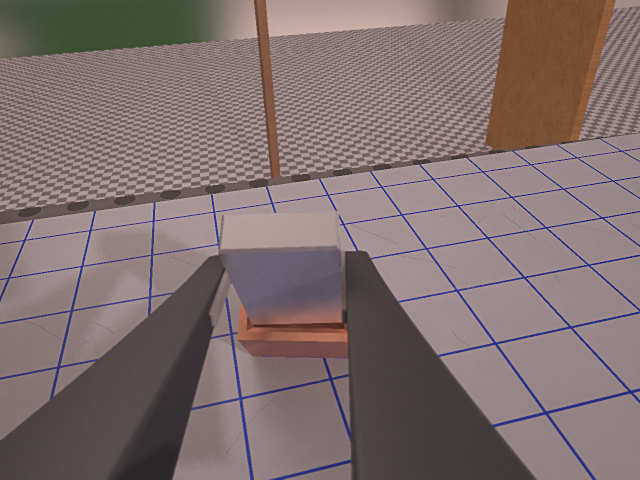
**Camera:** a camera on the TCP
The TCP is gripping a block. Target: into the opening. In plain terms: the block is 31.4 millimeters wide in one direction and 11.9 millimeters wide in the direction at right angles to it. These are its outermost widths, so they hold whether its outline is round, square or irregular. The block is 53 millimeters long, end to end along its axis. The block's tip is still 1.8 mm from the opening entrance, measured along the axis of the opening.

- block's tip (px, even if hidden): (298, 308)
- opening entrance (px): (298, 309)
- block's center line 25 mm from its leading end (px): (290, 276)
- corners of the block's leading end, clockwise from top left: (256, 295), (340, 293), (341, 321), (255, 323)
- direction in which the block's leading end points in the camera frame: [0.06, 0.50, 0.86]
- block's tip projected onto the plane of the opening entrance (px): (298, 309)
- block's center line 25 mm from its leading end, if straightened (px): (290, 285)

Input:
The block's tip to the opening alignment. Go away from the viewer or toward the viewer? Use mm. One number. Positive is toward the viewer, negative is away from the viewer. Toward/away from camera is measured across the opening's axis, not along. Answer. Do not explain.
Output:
-0.2

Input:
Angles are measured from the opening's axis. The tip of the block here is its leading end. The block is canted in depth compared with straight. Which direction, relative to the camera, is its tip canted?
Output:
Toward the camera

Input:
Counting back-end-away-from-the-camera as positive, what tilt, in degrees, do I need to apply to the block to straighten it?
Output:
-6 degrees

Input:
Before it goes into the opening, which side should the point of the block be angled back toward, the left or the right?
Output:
It should be angled back toward the right.

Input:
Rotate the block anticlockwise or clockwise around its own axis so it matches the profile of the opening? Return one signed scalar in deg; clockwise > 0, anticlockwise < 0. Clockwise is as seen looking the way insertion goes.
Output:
2
